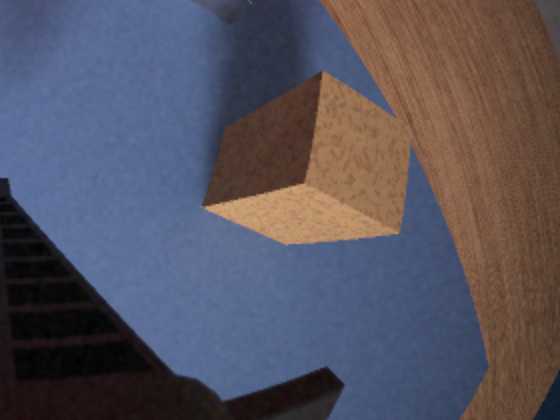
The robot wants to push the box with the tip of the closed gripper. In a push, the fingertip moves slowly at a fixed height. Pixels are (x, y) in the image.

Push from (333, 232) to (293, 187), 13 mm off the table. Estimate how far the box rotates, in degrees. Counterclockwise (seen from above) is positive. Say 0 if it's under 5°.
9
